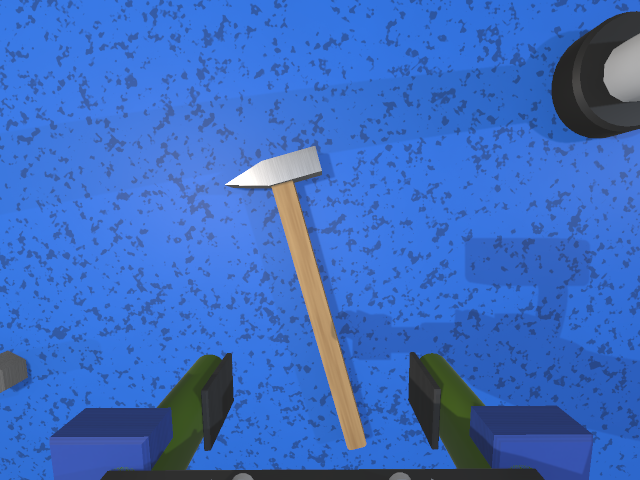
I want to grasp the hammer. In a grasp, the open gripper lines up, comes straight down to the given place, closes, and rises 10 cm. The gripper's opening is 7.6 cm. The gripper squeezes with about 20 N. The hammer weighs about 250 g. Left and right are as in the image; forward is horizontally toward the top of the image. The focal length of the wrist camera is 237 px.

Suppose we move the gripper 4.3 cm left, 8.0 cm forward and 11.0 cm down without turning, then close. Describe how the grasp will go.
It's held firmly, and lifts cleanly.

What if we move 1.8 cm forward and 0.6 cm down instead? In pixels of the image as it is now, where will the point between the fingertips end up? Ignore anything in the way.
(320, 329)

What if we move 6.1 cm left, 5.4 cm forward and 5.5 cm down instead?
(225, 239)
